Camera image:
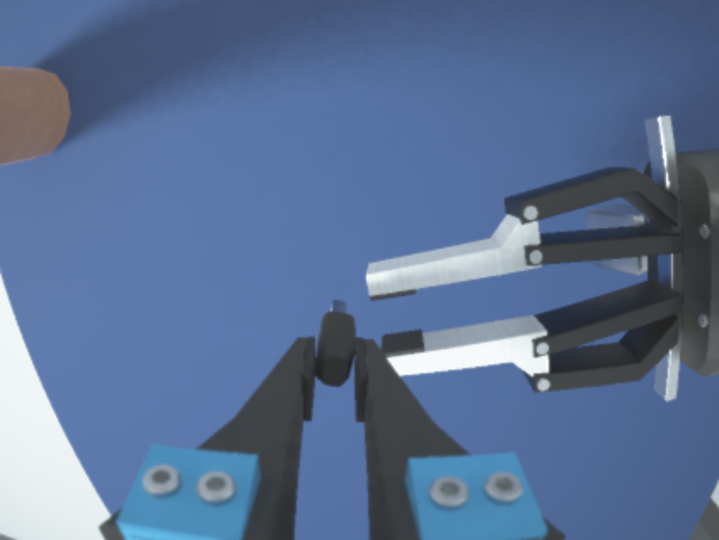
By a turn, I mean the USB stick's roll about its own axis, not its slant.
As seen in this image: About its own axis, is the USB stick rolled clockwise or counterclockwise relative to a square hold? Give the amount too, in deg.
clockwise, 9 degrees
